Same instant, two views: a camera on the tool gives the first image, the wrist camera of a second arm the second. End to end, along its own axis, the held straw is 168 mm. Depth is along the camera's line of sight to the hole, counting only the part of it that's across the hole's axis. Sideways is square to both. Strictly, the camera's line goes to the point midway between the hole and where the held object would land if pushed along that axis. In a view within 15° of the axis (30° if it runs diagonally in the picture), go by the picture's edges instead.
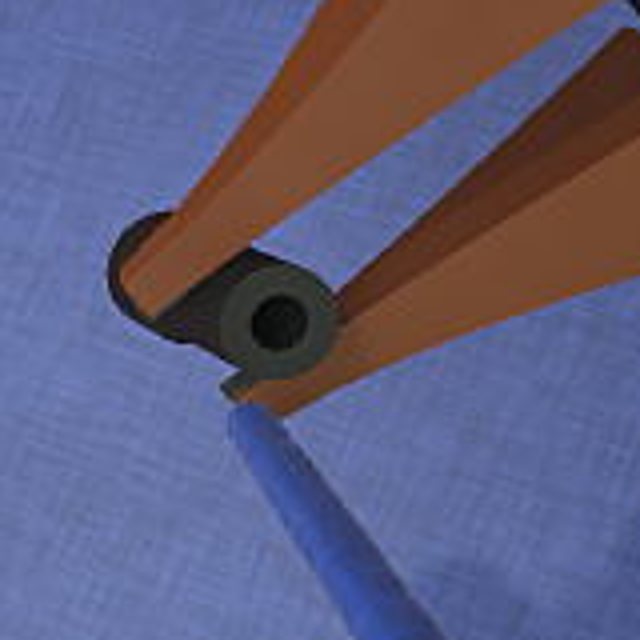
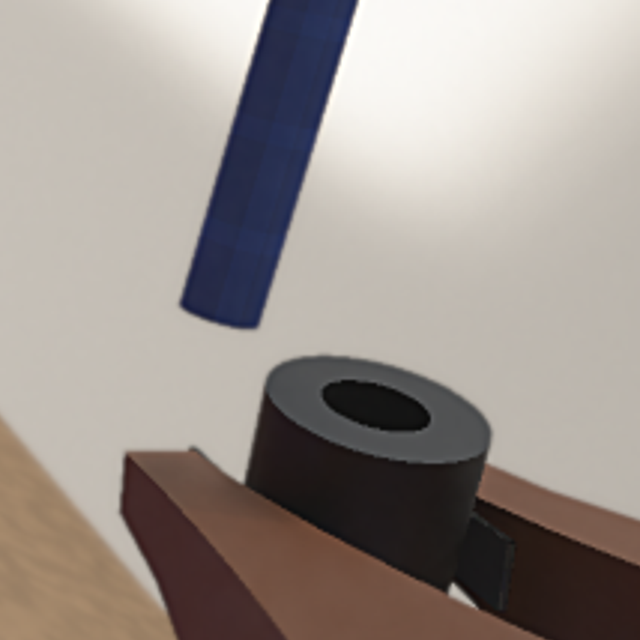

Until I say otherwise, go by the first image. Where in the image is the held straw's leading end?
(251, 424)

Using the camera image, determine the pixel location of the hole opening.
(279, 323)

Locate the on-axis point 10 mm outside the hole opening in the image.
(309, 337)

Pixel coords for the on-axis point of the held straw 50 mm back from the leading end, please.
(315, 517)

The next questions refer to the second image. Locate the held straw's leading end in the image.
(218, 315)

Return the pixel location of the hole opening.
(375, 405)

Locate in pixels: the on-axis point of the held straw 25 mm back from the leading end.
(302, 37)

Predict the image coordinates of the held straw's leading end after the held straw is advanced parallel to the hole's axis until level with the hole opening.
(215, 331)

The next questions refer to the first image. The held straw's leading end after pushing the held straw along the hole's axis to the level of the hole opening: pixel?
(246, 421)

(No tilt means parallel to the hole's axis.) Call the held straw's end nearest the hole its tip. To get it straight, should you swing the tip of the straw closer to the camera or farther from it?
closer

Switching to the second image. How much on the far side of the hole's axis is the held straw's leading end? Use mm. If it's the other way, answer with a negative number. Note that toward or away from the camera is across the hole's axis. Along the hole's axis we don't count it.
6

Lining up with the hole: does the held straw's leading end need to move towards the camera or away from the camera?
Towards
